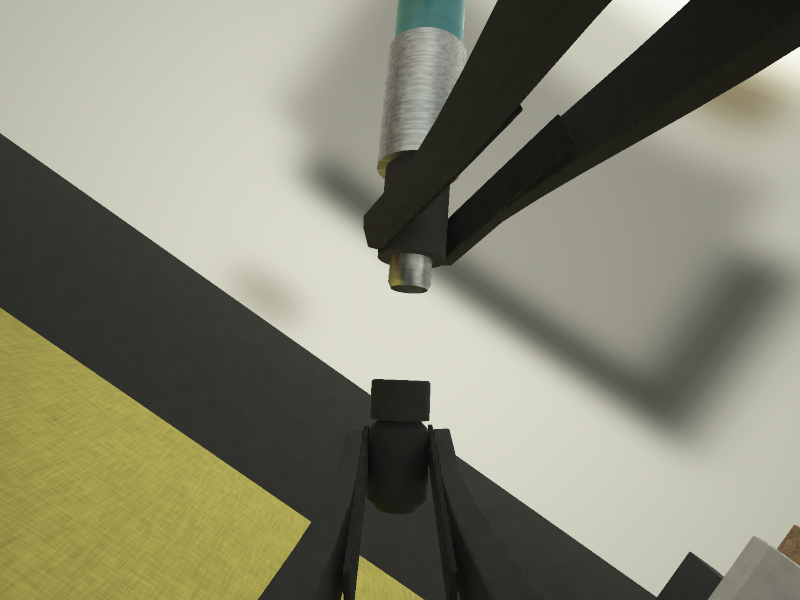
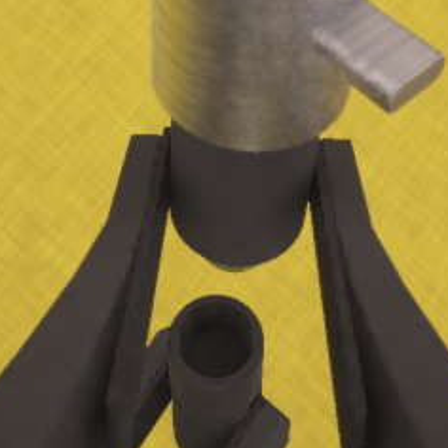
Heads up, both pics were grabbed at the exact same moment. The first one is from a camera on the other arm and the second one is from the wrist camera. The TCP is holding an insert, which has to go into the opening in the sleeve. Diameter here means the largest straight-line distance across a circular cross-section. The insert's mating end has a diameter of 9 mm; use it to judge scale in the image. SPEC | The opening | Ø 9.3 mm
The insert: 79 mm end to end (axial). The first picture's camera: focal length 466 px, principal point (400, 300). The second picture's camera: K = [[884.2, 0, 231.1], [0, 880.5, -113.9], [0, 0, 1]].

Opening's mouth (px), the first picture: (401, 379)
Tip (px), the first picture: (409, 289)
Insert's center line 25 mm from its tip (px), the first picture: (417, 179)
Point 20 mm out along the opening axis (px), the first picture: (405, 281)
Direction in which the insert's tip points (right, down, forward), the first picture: [-0.08, 0.98, -0.20]
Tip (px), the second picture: (234, 239)
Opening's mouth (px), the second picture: (215, 338)
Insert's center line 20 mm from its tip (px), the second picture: (246, 118)
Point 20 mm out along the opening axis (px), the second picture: (214, 242)
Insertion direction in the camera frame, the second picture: [-0.01, 0.82, 0.58]
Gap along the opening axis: 18.8 mm
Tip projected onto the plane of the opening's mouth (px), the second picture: (232, 330)
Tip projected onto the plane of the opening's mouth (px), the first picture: (405, 380)
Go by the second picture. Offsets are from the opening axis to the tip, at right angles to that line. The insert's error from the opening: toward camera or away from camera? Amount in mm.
Away from camera, 1.0 mm.
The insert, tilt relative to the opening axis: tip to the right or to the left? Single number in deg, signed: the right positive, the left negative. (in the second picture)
-3
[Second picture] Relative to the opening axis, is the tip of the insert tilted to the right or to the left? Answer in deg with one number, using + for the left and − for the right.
+3
